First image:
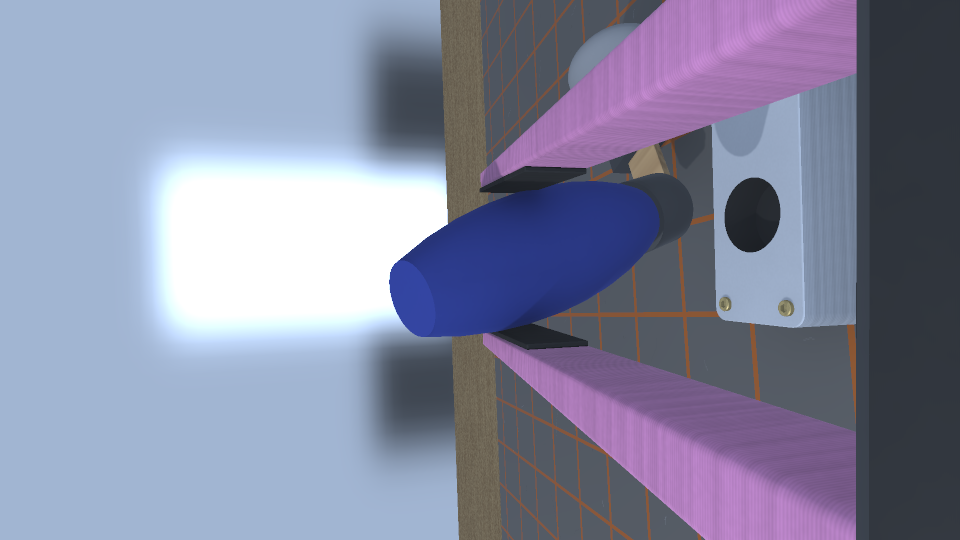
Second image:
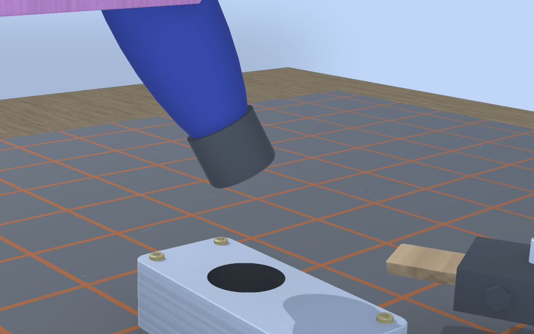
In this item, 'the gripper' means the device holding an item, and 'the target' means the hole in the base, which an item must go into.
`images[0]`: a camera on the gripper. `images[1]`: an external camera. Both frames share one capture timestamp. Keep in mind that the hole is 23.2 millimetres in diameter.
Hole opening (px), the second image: (246, 277)
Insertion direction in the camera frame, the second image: [-0.03, 0.97, 0.26]
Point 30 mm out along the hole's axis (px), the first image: (665, 214)
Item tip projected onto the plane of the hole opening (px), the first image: (757, 208)
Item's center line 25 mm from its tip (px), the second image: (204, 92)
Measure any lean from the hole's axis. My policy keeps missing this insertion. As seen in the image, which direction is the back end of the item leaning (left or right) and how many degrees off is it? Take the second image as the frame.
Left, 27 degrees
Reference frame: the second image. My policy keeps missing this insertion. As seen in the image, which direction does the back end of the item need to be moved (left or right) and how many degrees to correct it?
Right, 27 degrees
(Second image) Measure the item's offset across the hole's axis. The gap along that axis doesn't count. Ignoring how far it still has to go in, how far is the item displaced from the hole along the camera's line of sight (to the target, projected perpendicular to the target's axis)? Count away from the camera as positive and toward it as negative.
-3.1 mm
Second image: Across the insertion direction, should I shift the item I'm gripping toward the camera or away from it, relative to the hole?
I should shift it away from the camera.
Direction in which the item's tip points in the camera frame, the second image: [0.43, 0.86, 0.27]
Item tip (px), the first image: (661, 207)
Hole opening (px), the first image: (750, 215)
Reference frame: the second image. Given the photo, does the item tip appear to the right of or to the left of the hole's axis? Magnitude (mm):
Left, 1.3 mm
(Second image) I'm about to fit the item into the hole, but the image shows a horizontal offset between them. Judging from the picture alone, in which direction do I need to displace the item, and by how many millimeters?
Right, 1.3 mm.
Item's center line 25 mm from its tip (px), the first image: (609, 226)
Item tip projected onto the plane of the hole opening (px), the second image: (241, 281)
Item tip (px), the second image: (244, 170)
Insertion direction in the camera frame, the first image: [0.96, -0.02, 0.26]
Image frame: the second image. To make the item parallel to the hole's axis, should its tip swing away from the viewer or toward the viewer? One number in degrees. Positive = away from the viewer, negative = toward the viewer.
-2
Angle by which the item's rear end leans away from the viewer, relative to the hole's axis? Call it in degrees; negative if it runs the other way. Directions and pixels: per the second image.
-2
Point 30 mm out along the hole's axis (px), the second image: (248, 179)
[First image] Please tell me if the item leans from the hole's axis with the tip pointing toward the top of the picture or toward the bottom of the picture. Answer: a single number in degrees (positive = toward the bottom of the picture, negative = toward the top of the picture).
-12
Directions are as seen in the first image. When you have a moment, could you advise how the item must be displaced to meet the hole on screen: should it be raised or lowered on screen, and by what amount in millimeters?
Lowered, 1.9 mm
